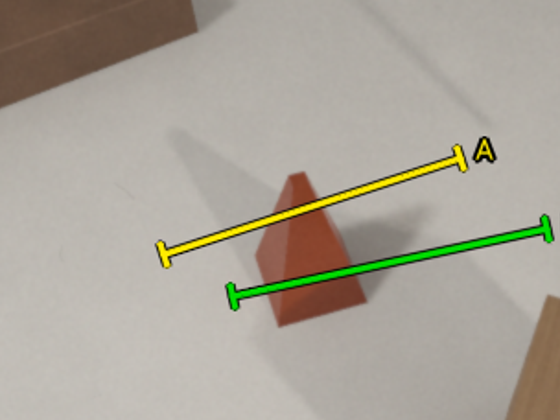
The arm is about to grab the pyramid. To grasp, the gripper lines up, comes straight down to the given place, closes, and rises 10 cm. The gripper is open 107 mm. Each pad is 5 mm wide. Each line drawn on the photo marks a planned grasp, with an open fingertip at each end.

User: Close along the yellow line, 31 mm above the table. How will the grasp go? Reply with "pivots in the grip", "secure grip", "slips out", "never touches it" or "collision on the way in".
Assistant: secure grip
